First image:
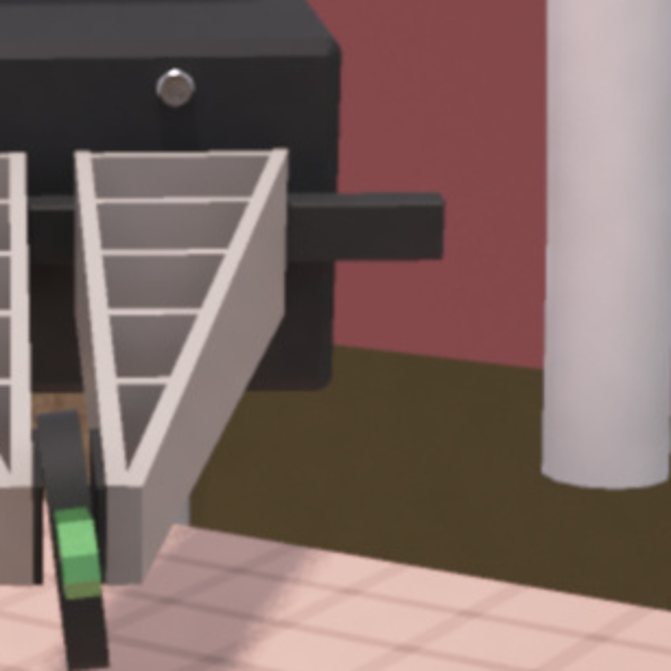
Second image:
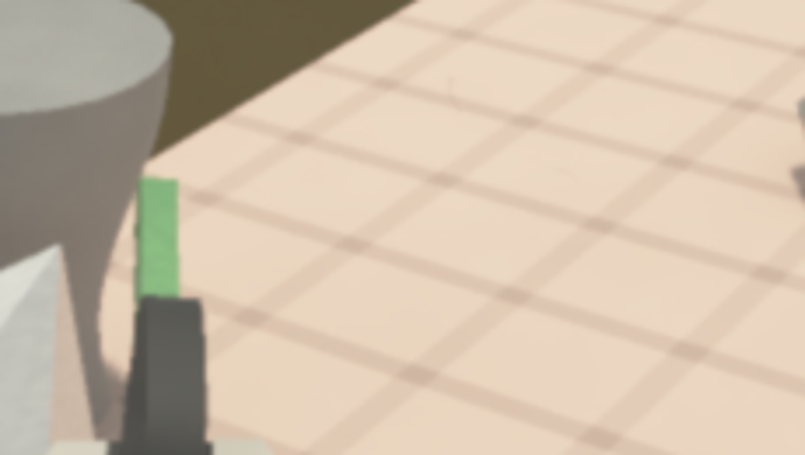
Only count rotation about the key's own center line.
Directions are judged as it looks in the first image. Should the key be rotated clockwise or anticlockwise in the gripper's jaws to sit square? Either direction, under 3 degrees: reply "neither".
Clockwise
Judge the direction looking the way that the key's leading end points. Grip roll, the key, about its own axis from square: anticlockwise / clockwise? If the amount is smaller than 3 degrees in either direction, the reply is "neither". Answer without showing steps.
Clockwise
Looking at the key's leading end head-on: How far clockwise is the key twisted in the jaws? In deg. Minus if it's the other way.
-6.5
